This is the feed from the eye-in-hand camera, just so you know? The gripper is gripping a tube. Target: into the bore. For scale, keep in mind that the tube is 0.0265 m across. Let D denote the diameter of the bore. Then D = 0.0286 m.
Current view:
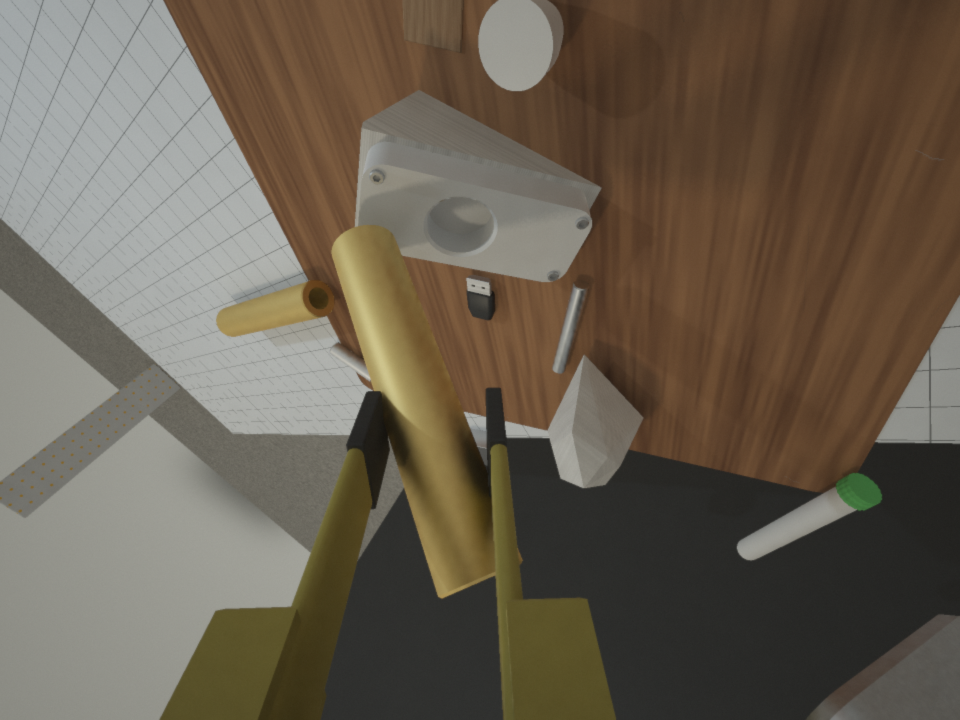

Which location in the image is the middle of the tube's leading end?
[364, 249]
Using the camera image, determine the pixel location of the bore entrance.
[460, 228]
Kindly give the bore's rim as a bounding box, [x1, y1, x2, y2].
[426, 199, 494, 254]
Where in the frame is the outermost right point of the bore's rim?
[493, 233]
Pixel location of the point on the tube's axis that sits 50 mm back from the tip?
[400, 349]
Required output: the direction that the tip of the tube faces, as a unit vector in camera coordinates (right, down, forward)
[-0.36, -0.84, 0.41]
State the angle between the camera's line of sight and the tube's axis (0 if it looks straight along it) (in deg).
48°
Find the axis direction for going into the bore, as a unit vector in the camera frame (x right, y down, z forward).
[-0.03, -0.81, 0.58]
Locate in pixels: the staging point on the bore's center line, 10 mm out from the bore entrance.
[460, 244]
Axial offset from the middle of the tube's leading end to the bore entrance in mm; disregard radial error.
10.0 mm
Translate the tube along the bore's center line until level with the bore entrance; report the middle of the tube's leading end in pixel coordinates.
[367, 233]
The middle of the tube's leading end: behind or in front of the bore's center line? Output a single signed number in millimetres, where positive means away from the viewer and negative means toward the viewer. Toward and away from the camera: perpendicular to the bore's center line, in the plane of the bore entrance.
9.0
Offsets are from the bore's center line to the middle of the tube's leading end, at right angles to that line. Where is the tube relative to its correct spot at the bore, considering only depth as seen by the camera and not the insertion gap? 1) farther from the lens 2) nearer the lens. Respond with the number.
1
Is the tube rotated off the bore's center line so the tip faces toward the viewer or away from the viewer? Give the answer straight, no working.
toward
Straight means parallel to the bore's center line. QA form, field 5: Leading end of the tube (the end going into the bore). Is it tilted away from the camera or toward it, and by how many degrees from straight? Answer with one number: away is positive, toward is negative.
-5°
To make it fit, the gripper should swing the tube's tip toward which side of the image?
Right
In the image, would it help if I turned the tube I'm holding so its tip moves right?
Yes
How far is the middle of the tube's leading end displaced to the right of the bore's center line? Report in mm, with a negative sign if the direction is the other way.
-38.5
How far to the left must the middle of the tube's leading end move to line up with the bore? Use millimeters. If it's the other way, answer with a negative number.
-38.5
